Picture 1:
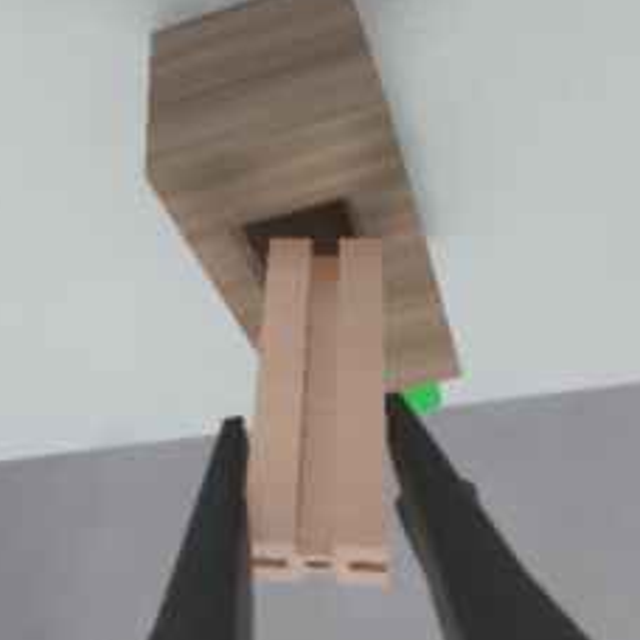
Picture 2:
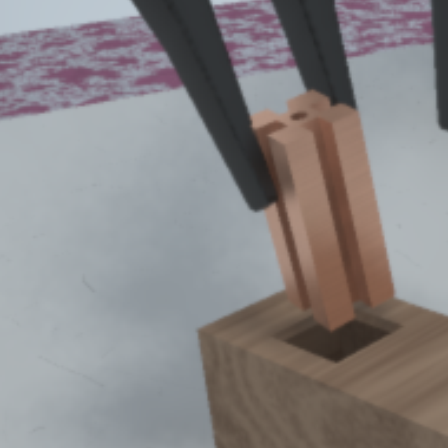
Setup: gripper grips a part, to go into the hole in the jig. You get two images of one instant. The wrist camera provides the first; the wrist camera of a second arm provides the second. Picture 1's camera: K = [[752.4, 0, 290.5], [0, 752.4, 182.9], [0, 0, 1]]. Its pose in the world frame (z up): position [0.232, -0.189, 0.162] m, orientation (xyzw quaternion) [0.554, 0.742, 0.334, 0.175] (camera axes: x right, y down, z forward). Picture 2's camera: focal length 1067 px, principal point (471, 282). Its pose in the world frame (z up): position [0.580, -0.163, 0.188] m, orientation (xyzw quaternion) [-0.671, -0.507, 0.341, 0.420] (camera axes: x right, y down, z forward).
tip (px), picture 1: (328, 270)
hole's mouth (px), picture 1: (306, 251)
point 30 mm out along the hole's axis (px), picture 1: (328, 383)
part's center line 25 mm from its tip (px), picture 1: (324, 393)
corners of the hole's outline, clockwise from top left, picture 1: (240, 233), (343, 203), (367, 267), (273, 293)
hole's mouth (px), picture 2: (337, 331)
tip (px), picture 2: (341, 297)
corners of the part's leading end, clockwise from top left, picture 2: (288, 300), (351, 266), (395, 295), (330, 331)
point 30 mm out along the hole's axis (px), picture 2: (327, 221)
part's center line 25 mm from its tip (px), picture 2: (322, 214)
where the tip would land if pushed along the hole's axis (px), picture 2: (344, 324)
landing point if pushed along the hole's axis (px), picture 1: (322, 240)
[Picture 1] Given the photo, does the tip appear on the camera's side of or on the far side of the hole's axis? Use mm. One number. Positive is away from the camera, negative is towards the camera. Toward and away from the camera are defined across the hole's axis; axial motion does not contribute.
-2.1
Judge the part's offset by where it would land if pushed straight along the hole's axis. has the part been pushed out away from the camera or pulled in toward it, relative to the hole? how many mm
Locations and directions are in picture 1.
pulled in toward the camera, 2.1 mm
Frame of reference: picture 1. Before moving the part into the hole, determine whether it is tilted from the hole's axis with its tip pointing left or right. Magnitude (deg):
10 deg right
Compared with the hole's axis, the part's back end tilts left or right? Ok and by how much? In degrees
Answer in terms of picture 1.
10 deg left
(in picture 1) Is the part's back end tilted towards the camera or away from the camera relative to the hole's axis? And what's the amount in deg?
4 deg away
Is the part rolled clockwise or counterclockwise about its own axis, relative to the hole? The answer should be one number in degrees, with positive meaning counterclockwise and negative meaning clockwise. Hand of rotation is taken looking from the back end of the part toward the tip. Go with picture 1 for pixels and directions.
-12
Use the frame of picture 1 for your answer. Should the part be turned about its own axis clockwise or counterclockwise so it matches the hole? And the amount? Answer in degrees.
12 deg counterclockwise
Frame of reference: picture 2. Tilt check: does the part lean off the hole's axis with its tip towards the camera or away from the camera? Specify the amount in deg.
9 deg away
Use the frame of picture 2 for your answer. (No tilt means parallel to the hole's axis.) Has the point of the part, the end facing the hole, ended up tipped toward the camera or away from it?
Away from it
